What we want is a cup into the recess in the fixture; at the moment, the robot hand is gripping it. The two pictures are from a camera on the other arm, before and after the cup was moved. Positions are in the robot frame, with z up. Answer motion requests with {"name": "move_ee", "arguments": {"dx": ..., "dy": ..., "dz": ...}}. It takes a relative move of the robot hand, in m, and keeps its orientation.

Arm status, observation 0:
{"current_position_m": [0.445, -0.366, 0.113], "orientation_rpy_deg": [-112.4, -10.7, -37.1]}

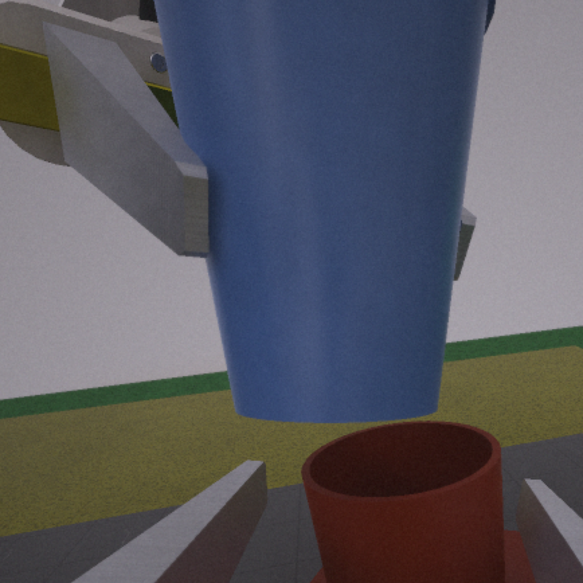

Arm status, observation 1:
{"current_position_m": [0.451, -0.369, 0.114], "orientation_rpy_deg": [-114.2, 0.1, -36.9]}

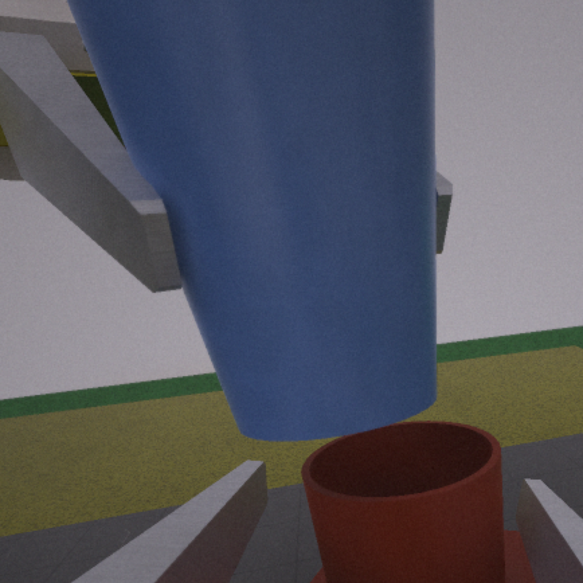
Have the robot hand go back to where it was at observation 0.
{"name": "move_ee", "arguments": {"dx": -0.006, "dy": 0.003, "dz": -0.001}}
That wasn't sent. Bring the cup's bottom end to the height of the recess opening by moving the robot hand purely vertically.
{"name": "move_ee", "arguments": {"dx": 0.000, "dy": 0.000, "dz": -0.018}}
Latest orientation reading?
[-114.2, 0.1, -36.9]
